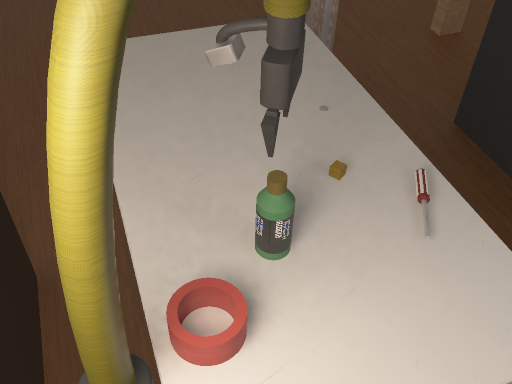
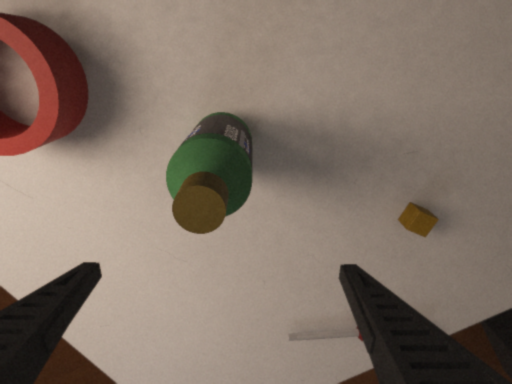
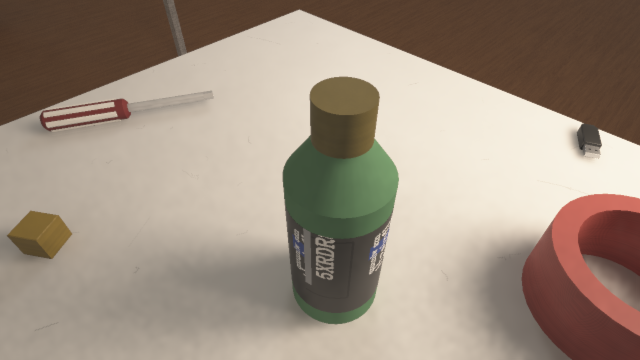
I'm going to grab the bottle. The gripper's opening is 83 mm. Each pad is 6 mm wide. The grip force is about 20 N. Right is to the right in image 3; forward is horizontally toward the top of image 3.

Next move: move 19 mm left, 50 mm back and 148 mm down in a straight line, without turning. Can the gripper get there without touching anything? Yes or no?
Yes
